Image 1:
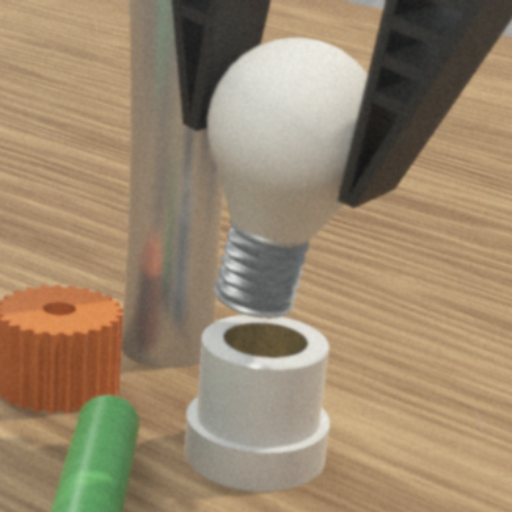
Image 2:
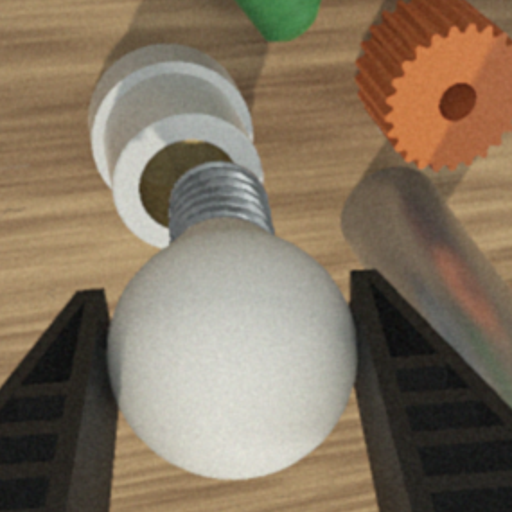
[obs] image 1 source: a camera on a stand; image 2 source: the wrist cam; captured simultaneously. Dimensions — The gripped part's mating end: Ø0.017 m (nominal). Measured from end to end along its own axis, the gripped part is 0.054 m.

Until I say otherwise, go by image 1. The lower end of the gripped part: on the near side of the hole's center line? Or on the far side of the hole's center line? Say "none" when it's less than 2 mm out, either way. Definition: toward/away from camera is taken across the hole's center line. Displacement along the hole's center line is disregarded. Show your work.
Image 1: leading end at (252, 300), hole at (265, 339)
Image 2: leading end at (218, 203), hole at (189, 187)
Let g be the gap along the axis, d the offset away from image 1's camera, and s the offset to the right in image 1
s ≈ -3.4 mm
In image 1 it looks 7.7 mm out along the axis: 0.91 g + 0.41 d = 7.7
In image 2 it looks 3.9 mm out along the axis: 0.49 g + 0.81 d + 0.33 s = 3.9
Solving: g = 7.8 mm, d = 1.5 mm
Answer: none
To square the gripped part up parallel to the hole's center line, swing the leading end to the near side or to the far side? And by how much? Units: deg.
Near side, 2 deg
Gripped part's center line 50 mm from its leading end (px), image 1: (312, 66)
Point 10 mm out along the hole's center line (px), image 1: (270, 294)
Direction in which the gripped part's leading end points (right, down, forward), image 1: [-0.25, 0.88, 0.41]
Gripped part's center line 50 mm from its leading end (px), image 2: (239, 420)
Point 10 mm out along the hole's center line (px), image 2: (199, 216)
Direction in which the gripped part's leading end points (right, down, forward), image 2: [-0.11, -0.70, 0.71]
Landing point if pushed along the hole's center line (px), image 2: (210, 181)
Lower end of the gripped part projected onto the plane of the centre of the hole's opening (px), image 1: (249, 335)
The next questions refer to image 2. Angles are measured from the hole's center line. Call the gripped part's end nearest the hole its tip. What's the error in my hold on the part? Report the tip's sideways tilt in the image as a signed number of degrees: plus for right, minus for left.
8°
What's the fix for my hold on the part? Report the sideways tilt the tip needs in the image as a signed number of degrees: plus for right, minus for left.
-8°
